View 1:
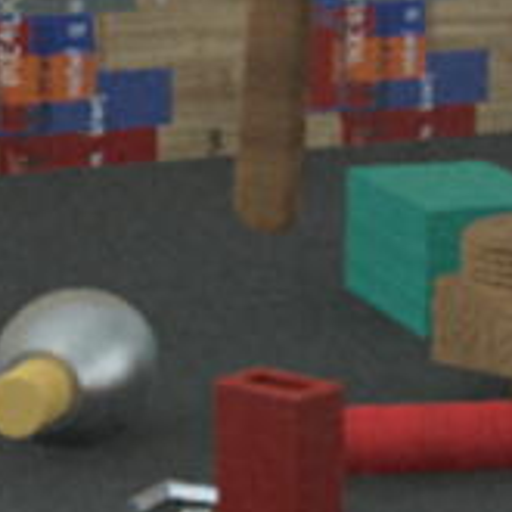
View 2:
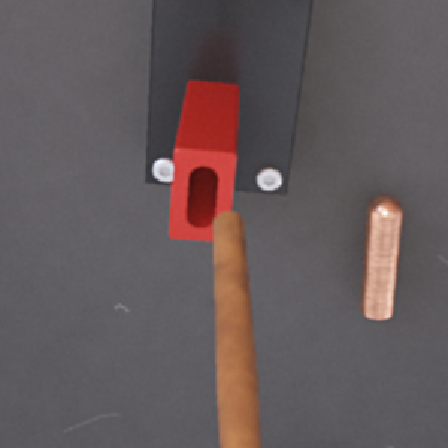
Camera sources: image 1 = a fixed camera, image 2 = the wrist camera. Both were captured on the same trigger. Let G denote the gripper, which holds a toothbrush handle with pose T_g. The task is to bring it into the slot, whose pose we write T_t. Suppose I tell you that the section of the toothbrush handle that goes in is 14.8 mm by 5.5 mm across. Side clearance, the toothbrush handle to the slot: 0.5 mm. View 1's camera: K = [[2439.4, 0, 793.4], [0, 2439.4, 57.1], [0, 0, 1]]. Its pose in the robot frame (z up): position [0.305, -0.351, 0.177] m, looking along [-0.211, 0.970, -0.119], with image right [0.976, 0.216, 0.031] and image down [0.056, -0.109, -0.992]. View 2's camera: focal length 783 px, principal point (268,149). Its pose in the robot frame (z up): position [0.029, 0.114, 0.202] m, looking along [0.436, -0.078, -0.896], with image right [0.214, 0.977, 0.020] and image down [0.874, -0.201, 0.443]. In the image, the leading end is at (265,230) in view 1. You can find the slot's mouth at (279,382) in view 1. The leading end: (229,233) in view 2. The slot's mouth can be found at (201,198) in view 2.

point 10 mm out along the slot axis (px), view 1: (280,332)
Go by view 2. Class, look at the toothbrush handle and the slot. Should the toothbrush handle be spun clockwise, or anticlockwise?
clockwise
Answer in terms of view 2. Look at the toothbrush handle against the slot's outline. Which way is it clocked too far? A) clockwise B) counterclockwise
B
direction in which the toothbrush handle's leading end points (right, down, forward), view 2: [-0.08, -0.47, 0.88]
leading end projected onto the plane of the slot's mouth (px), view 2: (232,162)
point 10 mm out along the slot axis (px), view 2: (199,222)
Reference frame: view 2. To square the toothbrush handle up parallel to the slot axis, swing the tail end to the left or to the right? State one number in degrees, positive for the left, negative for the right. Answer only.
3
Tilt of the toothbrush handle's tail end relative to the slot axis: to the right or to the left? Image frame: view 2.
right
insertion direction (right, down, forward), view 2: [-0.02, -0.44, 0.90]
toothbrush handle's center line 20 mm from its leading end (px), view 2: (232,304)
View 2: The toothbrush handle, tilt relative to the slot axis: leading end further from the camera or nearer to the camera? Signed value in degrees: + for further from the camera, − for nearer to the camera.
-2
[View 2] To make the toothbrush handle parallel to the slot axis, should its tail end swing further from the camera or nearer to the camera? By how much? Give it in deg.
2 degrees nearer
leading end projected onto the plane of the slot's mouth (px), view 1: (264,369)
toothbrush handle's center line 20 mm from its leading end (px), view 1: (272,131)
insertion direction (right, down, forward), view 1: [-0.03, 0.99, 0.12]
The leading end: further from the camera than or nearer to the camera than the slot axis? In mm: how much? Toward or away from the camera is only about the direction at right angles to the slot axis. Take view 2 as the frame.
9 mm nearer
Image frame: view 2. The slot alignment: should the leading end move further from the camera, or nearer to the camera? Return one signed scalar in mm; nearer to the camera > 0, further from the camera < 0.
-9
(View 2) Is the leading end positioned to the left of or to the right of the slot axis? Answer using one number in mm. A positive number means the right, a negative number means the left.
6
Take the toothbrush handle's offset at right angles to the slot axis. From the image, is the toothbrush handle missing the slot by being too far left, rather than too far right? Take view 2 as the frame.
No
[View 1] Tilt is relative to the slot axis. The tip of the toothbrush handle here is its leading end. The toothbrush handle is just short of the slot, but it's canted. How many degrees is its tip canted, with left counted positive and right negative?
+3°
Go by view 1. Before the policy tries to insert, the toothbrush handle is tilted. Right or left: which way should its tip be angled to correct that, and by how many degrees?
Right, 3 degrees
